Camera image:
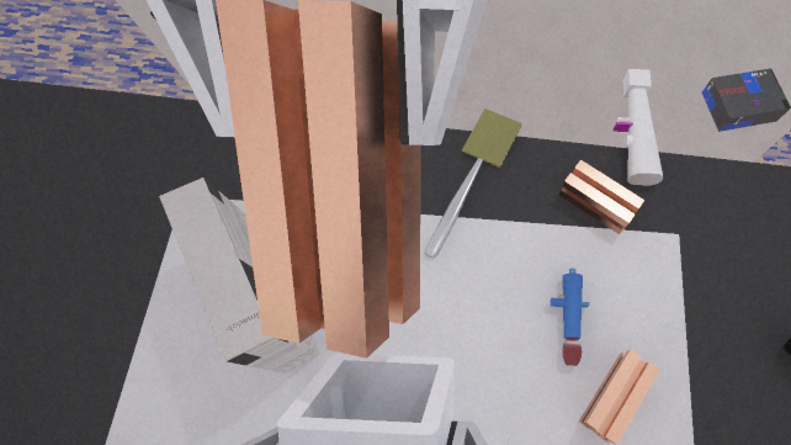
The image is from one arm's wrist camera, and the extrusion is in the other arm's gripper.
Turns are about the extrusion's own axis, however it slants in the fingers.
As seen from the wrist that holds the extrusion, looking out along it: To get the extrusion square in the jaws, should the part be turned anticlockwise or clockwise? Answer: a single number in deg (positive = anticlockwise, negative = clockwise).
+14

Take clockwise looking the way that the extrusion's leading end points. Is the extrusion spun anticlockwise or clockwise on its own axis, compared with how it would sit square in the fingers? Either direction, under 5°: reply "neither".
clockwise

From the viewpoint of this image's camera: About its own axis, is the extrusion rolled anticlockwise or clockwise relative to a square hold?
clockwise

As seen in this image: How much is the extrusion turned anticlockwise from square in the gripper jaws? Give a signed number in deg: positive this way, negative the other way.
-14
